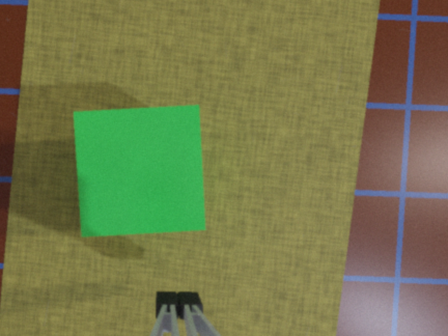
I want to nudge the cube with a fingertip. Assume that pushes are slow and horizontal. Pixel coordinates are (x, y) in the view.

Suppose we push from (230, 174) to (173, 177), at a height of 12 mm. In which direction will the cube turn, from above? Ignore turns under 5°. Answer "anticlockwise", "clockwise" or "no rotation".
no rotation
